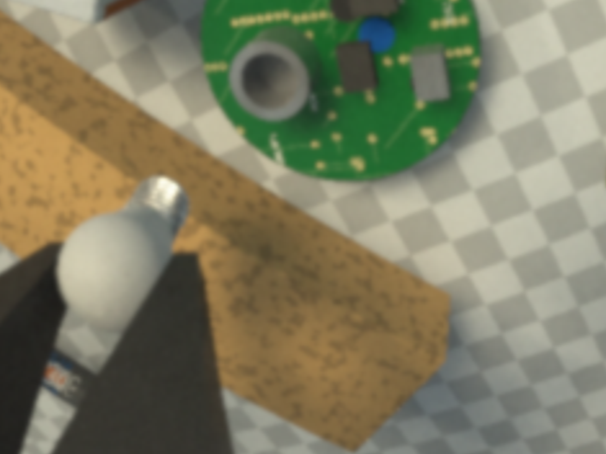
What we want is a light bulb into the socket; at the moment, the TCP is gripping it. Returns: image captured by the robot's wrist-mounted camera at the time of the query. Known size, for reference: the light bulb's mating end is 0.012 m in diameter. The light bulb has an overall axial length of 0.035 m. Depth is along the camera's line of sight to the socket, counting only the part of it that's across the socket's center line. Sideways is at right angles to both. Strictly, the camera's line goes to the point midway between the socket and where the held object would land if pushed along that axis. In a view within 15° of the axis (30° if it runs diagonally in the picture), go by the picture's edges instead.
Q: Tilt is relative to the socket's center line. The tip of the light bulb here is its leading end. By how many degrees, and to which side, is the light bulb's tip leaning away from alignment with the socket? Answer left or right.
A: 4 degrees, left

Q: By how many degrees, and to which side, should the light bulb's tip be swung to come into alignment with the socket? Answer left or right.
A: 4 degrees, right

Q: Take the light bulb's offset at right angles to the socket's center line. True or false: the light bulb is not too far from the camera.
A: False

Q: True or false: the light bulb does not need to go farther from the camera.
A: True

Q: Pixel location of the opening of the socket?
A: (268, 81)

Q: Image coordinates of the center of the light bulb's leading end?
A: (163, 201)

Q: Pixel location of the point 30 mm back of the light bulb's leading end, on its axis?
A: (106, 290)

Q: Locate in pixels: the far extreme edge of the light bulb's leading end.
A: (150, 218)

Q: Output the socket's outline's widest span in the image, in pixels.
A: 60 px

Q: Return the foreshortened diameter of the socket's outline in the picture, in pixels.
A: 53 px

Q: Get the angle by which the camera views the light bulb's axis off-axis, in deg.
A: 37°

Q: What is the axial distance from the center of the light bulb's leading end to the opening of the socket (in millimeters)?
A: 24.7 mm

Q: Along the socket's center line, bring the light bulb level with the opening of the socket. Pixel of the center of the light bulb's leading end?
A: (206, 149)
